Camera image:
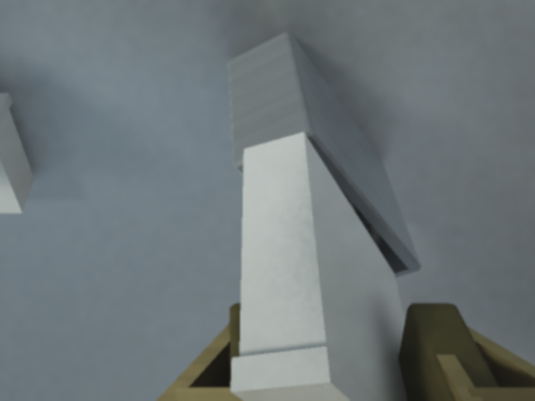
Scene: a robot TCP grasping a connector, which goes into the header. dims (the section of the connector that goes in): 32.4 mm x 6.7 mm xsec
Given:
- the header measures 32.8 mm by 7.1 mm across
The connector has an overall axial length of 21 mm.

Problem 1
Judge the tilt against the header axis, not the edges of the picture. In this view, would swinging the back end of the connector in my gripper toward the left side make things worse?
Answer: Yes
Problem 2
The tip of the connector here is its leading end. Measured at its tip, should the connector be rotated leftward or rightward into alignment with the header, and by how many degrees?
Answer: Leftward, 5°
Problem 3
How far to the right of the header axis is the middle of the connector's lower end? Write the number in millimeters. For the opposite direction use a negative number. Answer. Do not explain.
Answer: -1.1
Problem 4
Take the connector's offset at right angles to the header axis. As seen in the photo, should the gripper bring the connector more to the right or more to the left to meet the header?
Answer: It should bring it more to the right.
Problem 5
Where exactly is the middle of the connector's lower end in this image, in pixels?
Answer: [328, 216]
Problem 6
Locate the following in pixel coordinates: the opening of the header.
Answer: [338, 224]
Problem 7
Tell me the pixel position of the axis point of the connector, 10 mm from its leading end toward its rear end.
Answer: [340, 307]
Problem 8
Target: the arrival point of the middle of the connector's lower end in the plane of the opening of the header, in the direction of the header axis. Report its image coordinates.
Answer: [325, 201]
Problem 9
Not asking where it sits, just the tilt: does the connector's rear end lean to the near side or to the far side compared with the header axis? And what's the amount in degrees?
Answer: 1° to the far side
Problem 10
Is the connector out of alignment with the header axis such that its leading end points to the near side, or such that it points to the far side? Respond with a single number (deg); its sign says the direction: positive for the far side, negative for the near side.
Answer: -1
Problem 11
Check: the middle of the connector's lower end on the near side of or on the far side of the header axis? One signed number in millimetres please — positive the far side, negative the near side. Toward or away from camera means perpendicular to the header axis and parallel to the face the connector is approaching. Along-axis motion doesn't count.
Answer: -5.6
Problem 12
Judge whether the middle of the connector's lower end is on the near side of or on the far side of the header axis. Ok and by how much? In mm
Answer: 5.6 mm to the near side
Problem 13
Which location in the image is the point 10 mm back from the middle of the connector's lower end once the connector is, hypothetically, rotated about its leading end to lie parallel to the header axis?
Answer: [348, 305]
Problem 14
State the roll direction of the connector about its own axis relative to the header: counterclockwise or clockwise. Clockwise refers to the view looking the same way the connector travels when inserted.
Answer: clockwise
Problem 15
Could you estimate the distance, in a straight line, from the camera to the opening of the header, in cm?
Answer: 6.9 cm
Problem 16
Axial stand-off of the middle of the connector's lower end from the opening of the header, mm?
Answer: 2.0 mm
